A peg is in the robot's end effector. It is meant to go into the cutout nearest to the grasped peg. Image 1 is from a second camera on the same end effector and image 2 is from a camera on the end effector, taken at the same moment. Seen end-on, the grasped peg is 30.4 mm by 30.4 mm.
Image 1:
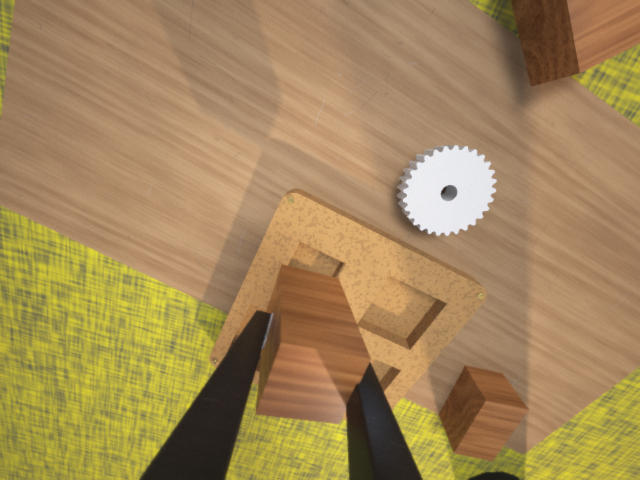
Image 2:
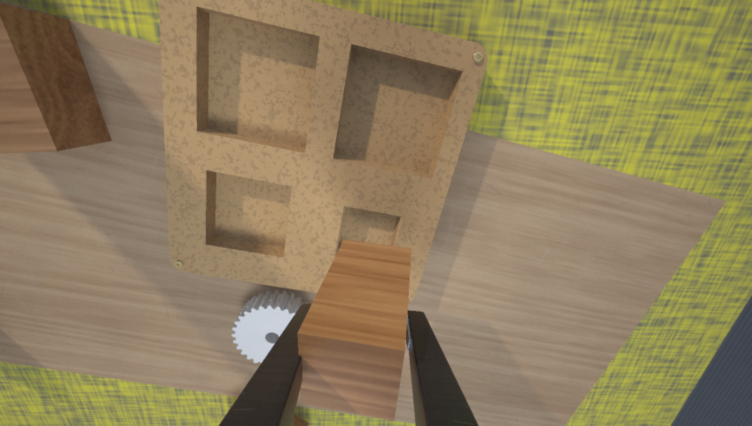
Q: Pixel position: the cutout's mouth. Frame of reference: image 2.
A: (367, 238)

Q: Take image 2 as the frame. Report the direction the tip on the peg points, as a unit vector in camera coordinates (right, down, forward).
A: [0.14, -0.40, 0.91]

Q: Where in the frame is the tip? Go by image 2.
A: (374, 272)

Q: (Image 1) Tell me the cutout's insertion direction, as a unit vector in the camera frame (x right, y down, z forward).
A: [0.04, -0.34, 0.94]

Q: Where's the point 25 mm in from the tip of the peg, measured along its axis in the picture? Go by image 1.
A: (305, 327)

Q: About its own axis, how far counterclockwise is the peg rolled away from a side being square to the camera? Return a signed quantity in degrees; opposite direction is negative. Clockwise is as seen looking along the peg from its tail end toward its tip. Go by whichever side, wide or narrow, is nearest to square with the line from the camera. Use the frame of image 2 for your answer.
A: 7.5

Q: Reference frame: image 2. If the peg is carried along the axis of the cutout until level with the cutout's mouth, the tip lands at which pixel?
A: (373, 240)

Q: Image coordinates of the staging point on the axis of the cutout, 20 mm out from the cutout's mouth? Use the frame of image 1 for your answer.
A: (308, 289)

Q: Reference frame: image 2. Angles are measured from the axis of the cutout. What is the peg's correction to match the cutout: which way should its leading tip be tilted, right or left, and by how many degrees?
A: Left, 9.6 degrees

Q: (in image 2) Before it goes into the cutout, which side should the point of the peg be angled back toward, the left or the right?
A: It should be angled back toward the left.

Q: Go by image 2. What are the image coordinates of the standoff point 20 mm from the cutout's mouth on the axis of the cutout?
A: (367, 255)

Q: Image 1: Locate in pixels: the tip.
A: (301, 296)

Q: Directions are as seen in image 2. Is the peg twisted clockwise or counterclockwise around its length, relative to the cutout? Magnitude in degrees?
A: 7.7 degrees counterclockwise

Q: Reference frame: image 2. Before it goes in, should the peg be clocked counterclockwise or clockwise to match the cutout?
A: clockwise

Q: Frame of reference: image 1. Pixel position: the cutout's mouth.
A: (311, 272)

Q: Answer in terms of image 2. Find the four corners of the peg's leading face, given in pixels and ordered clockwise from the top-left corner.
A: (343, 239), (411, 248), (403, 303), (342, 293)

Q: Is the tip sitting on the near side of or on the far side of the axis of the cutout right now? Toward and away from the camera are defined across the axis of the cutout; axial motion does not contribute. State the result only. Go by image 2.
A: Far side

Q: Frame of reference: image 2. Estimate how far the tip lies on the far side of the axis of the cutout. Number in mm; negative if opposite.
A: 1.8

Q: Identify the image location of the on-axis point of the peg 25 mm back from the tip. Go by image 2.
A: (365, 309)

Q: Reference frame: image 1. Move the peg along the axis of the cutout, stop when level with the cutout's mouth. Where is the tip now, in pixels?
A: (307, 269)
